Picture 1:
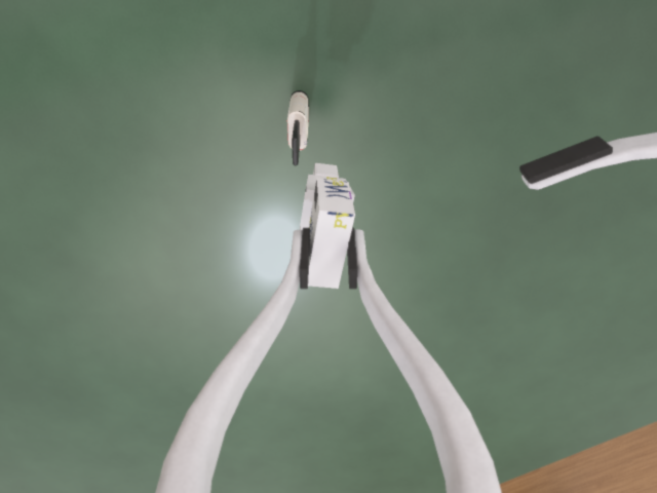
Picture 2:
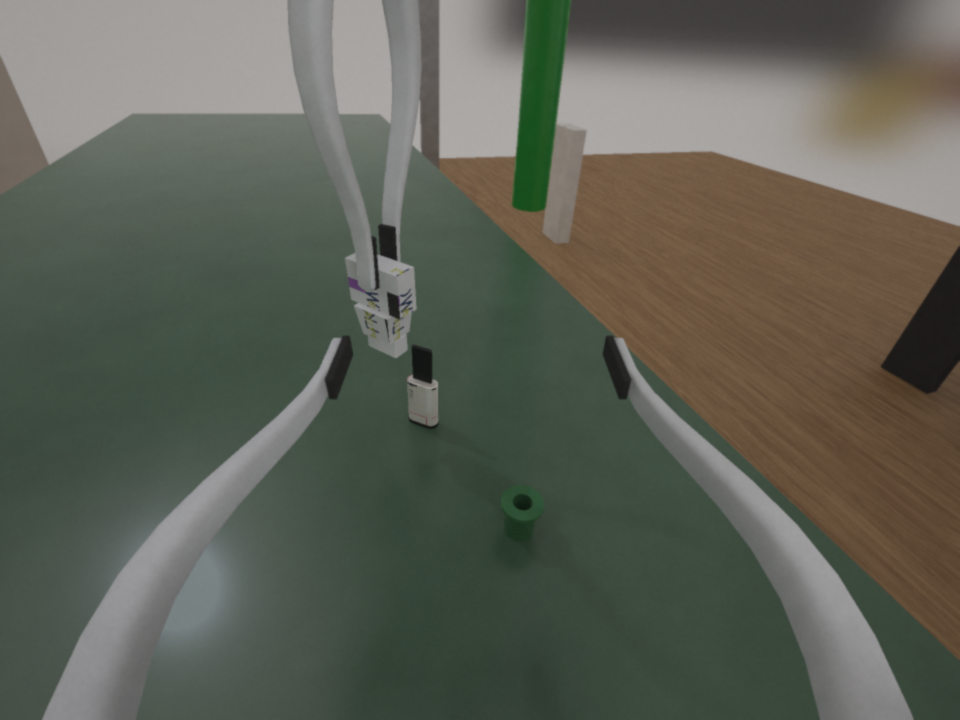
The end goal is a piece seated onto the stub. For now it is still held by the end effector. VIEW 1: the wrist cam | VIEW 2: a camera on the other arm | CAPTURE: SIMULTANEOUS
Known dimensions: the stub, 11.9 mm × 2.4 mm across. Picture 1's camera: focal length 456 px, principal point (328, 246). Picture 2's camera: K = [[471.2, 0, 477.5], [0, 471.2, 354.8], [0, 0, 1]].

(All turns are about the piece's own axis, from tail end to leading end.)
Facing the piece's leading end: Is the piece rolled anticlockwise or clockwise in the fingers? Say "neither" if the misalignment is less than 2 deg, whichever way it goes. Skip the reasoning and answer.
Anticlockwise
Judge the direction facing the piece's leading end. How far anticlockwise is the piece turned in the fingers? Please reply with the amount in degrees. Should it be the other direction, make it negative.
9.3
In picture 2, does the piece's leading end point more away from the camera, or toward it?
Away
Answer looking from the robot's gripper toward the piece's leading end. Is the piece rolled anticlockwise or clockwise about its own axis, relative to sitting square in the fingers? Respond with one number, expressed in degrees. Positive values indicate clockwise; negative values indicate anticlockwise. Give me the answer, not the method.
9.3
